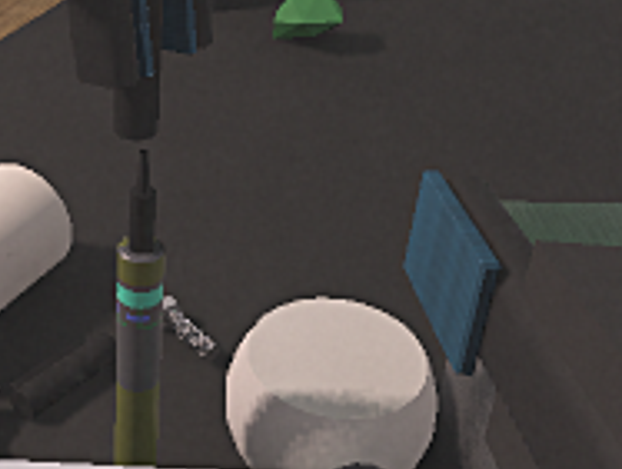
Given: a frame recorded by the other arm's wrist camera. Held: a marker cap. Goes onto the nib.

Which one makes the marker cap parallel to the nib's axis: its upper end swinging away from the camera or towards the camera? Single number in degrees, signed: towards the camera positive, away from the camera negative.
0
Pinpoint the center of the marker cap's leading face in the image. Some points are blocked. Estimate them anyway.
[135, 130]
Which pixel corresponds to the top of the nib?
[144, 151]
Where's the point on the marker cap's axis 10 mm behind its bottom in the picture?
[136, 88]
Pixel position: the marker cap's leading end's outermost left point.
[113, 129]
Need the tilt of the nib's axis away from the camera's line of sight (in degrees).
59 degrees
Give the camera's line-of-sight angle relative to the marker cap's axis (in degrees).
60 degrees
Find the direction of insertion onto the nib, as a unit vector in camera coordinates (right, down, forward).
[-0.06, 0.84, 0.54]
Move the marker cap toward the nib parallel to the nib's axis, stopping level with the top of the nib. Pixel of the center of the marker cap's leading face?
[135, 148]
